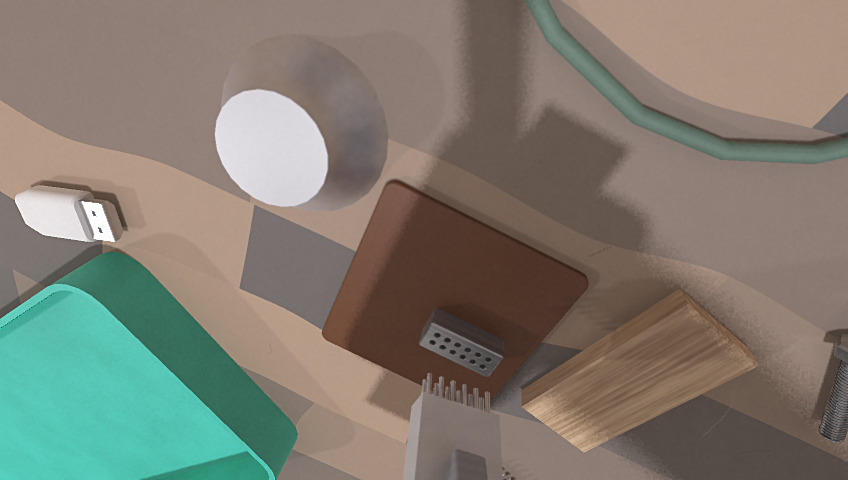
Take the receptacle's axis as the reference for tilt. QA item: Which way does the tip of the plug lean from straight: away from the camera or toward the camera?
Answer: The tip leans 9° toward the camera.
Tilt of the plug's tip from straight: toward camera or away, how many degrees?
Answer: Toward, 9°
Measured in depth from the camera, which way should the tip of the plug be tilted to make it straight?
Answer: Away from the camera
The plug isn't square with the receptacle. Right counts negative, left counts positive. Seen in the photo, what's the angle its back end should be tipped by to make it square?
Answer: 6°
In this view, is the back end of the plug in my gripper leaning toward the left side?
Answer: No
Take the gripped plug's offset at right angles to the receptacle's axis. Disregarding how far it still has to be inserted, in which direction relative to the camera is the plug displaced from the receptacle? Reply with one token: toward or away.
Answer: toward
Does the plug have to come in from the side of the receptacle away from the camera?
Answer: No
